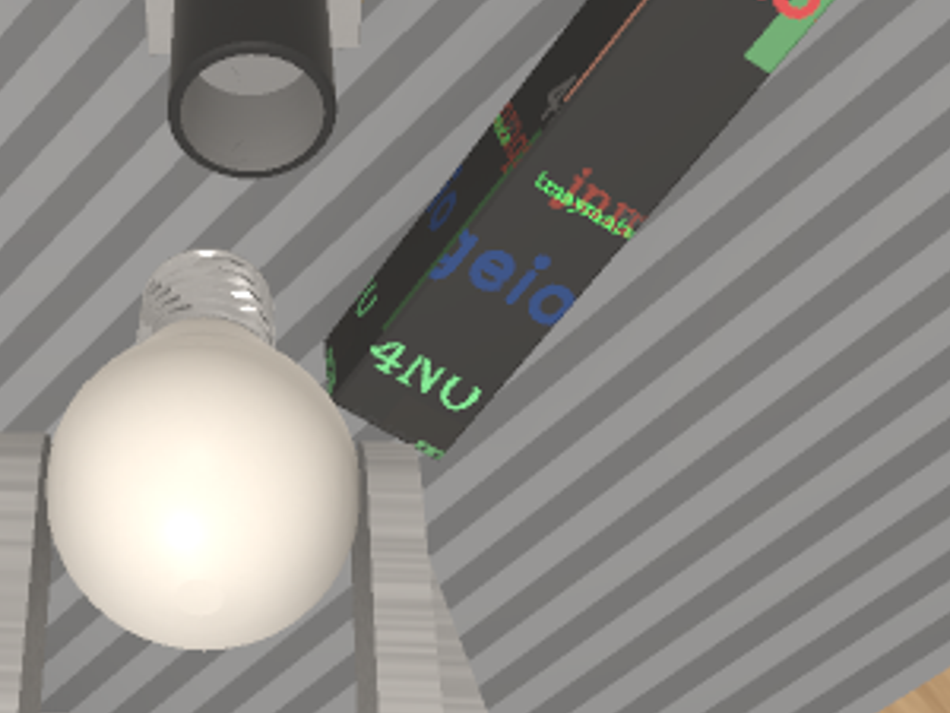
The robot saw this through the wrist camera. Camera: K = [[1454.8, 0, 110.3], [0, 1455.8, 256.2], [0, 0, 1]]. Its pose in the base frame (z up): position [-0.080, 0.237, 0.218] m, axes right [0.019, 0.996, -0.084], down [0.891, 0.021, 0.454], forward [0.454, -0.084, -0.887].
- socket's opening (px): [251, 114]
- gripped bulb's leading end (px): [206, 301]
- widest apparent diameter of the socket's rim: 143 px
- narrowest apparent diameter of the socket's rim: 116 px
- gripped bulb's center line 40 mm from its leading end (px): [200, 563]
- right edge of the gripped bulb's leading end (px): [271, 302]
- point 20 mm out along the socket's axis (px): [253, 241]
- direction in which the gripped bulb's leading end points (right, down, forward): [0.07, -0.50, 0.86]
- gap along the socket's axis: 11.1 mm
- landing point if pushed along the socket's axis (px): [208, 232]
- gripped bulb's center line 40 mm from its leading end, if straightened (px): [199, 627]
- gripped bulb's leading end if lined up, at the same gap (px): [252, 182]
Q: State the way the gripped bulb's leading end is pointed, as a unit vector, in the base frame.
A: [-0.06, -0.01, -1.00]
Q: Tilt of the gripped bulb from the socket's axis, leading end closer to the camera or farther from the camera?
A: farther
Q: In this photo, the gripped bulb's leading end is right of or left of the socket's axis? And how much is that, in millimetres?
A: left, 4.5 mm
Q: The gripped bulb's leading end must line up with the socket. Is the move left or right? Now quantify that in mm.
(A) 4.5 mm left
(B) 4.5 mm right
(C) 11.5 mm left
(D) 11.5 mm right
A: B
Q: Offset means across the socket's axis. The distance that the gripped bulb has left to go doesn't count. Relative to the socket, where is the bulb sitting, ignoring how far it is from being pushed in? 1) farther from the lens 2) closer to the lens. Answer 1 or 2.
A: 1
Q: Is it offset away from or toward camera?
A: Away
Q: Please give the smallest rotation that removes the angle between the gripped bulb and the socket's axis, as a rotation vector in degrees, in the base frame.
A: [0, 11, 0]
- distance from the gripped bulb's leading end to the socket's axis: 16.6 mm
